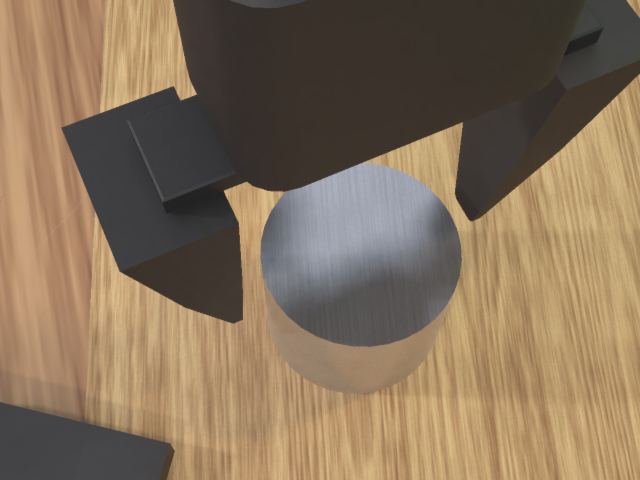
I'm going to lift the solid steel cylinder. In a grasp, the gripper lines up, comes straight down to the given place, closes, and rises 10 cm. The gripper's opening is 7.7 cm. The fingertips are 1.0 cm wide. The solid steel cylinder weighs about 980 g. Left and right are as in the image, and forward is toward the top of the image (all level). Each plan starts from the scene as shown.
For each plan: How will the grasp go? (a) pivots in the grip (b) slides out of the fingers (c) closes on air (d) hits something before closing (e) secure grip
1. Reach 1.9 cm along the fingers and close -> e
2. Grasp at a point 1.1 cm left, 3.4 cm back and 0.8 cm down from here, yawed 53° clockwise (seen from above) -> b
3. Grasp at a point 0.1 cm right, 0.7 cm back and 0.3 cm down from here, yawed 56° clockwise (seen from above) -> e
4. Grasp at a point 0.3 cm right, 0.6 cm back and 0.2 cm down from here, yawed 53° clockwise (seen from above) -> e
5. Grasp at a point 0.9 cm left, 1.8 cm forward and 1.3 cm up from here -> b
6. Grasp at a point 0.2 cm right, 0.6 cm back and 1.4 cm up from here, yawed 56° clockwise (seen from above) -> e
